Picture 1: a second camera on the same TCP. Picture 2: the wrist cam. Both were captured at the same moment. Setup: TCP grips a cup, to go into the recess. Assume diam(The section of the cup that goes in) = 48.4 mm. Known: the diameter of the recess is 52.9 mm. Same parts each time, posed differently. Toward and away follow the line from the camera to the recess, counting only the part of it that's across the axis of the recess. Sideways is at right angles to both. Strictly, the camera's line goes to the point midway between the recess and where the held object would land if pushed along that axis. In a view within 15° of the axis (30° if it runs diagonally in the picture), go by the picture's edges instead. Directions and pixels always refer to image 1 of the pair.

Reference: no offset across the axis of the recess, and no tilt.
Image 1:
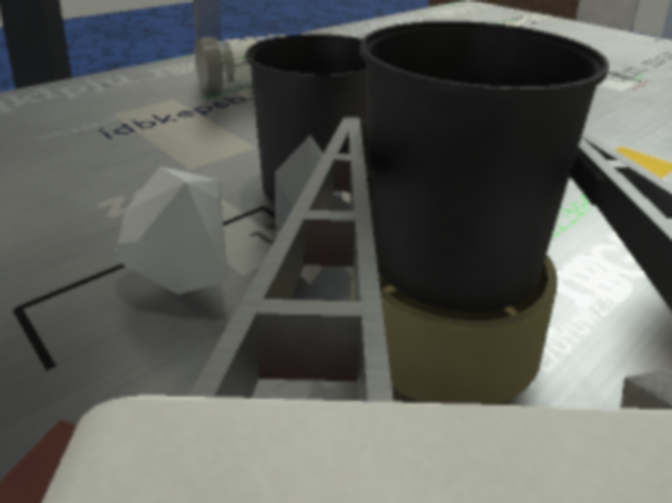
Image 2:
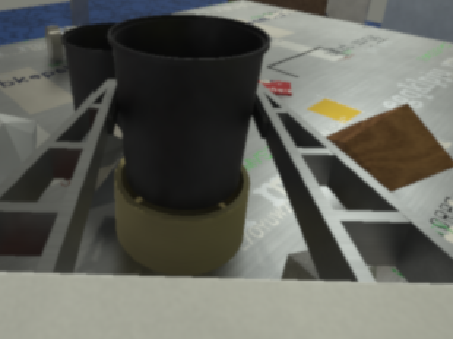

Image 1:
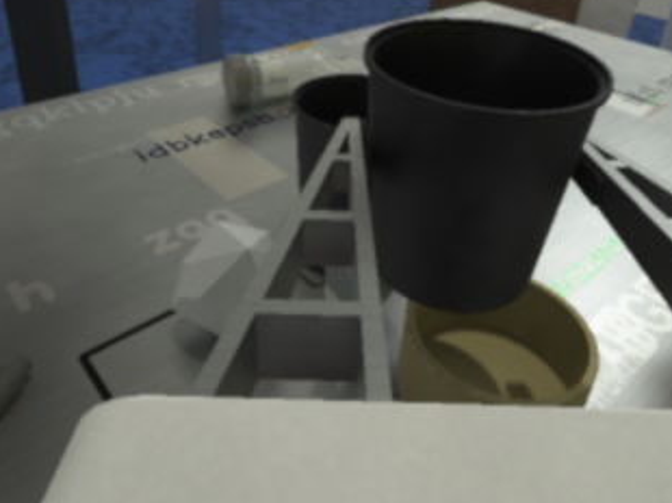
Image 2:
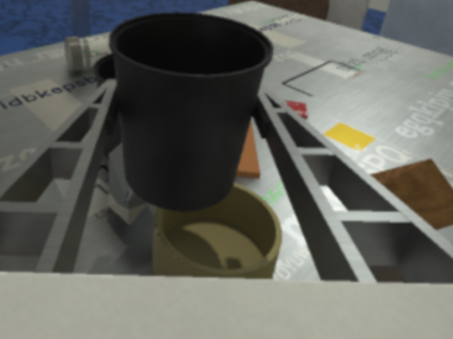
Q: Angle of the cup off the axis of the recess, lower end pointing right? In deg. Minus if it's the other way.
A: -1
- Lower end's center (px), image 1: [447, 251]
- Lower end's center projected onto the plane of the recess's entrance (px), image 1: [435, 314]

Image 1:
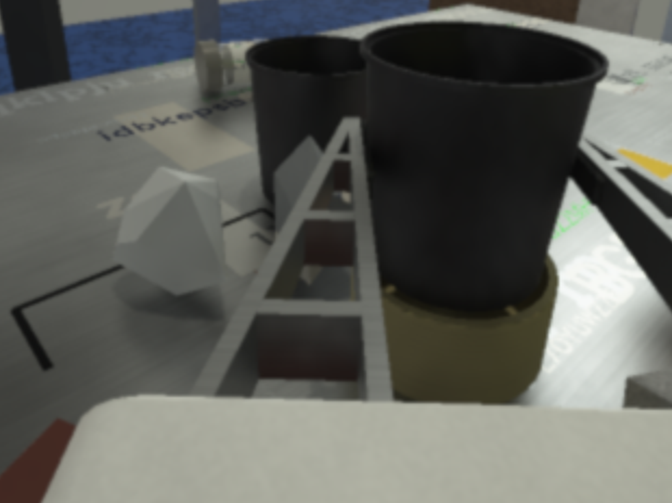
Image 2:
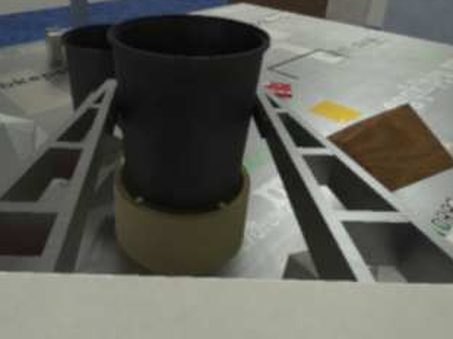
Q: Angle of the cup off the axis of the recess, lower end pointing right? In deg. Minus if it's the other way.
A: 0
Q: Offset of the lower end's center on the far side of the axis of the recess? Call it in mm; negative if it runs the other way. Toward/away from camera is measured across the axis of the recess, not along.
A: +0.4
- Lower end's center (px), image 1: [453, 255]
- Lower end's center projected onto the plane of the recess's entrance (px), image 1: [453, 255]

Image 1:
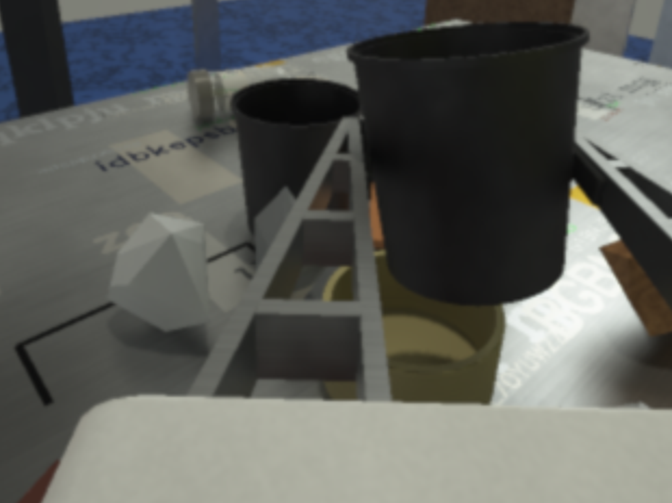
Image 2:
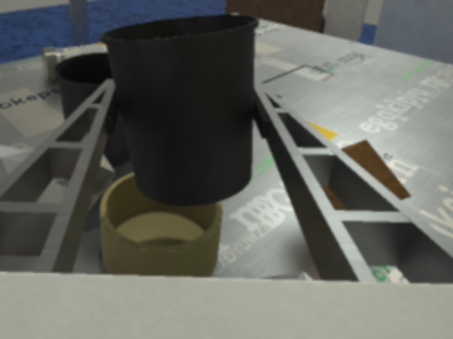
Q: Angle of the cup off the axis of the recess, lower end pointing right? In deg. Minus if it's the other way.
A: +9
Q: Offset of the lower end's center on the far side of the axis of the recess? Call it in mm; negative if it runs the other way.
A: -10.1
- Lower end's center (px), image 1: [472, 257]
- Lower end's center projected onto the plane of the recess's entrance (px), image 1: [461, 333]

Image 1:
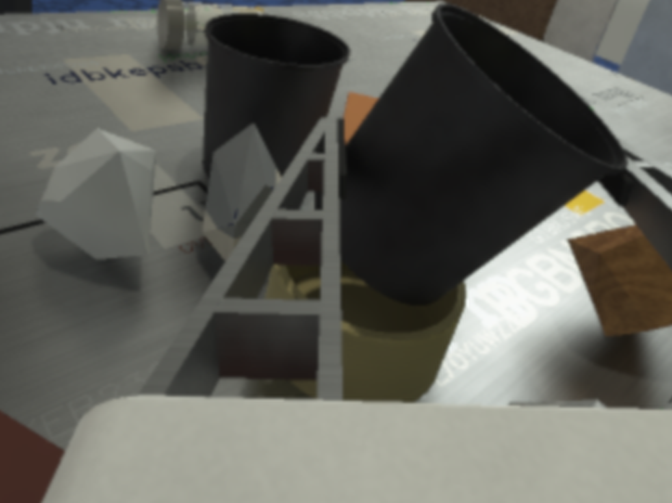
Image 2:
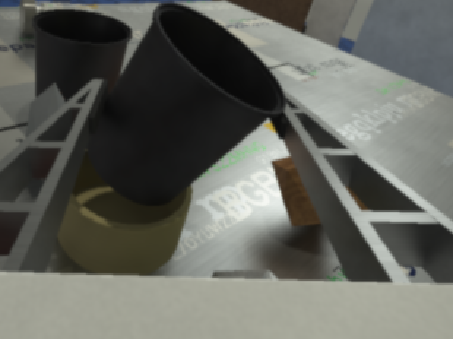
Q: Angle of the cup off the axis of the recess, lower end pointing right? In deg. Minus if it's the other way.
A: -23
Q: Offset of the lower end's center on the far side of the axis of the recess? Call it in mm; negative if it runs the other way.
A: +3.2
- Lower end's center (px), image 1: [382, 233]
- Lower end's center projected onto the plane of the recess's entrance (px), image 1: [374, 259]

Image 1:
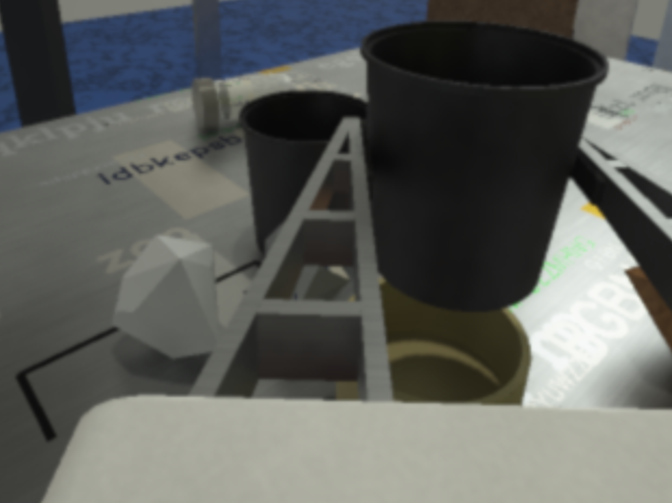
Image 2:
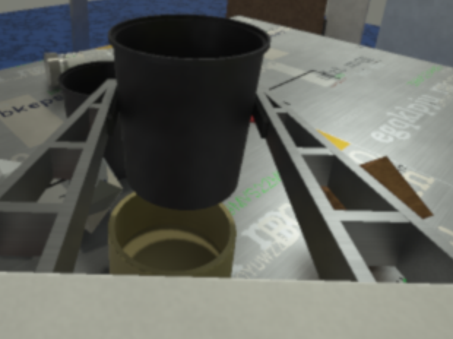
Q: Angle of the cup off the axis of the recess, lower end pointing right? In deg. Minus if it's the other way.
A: 0
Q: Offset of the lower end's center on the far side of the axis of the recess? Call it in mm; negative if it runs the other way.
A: +2.2
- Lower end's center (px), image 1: [453, 255]
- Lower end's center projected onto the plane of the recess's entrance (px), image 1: [443, 328]
